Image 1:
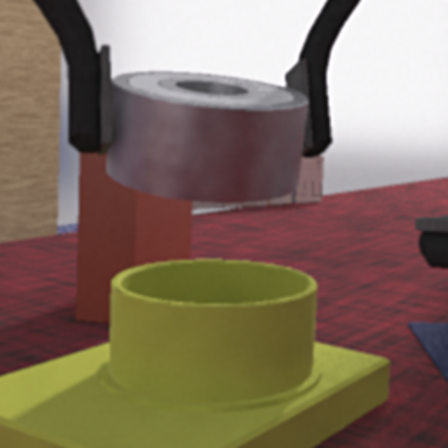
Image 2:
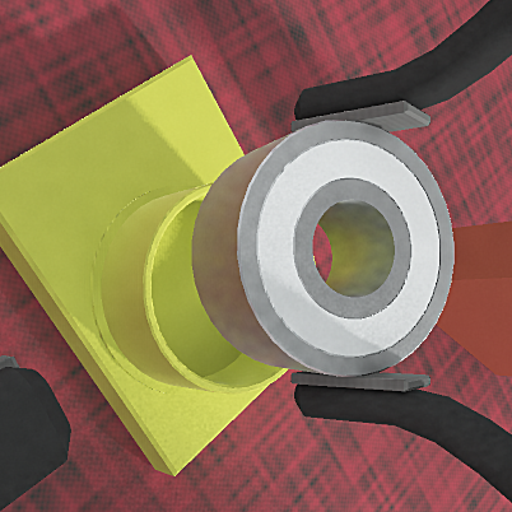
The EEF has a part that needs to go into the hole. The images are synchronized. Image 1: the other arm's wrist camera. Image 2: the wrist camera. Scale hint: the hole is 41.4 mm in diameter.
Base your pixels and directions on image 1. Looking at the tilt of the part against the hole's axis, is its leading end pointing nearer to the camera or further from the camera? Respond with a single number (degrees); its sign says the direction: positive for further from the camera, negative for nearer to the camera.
10

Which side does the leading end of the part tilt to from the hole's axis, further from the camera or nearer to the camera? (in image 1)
Further

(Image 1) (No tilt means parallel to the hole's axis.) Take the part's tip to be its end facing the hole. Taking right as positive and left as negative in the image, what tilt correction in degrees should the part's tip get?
3°

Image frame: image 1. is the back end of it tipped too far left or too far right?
right

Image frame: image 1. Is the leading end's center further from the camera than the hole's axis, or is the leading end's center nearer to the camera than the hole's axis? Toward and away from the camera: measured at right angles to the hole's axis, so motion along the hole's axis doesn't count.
Nearer

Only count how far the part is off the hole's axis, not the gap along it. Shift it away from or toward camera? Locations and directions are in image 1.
Away
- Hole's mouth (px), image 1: (216, 279)
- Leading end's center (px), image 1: (204, 173)
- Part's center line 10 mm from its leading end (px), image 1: (208, 128)
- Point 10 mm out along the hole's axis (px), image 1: (218, 236)
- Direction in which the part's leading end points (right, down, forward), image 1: [-0.13, 0.96, 0.24]
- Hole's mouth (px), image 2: (239, 287)
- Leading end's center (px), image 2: (295, 256)
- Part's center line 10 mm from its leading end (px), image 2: (325, 252)
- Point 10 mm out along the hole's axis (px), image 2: (267, 286)
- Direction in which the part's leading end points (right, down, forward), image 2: [-0.42, 0.00, 0.91]
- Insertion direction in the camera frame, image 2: [-0.58, 0.00, 0.82]
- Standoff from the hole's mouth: 24 mm
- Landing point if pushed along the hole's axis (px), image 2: (220, 264)
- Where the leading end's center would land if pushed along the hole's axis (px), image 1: (200, 285)

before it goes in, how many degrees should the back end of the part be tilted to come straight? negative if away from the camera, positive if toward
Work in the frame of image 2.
-10°

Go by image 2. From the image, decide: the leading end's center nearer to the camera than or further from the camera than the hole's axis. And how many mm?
4 mm nearer

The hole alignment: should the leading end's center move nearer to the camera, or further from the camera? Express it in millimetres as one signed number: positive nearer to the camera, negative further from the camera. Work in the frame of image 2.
-4
